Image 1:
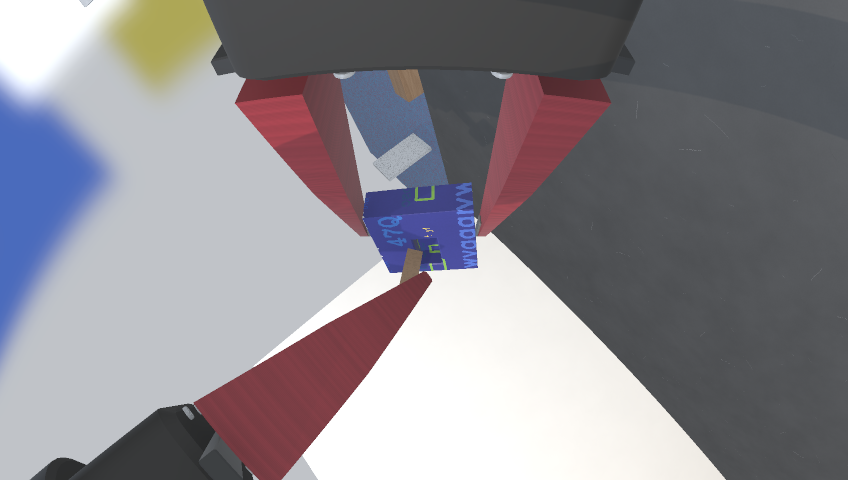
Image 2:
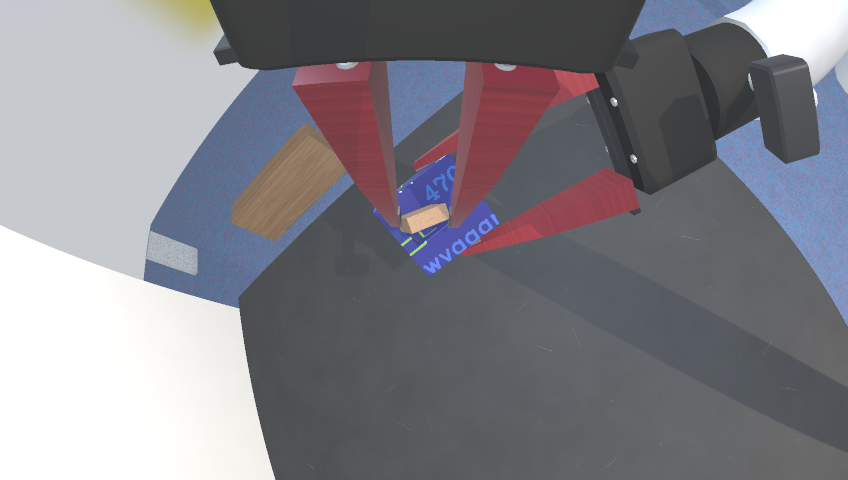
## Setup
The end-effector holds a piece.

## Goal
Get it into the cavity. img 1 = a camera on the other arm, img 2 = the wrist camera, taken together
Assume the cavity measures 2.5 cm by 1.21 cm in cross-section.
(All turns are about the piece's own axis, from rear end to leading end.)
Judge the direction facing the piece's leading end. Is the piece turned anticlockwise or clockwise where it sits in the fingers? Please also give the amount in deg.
21° clockwise

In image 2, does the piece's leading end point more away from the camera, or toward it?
away
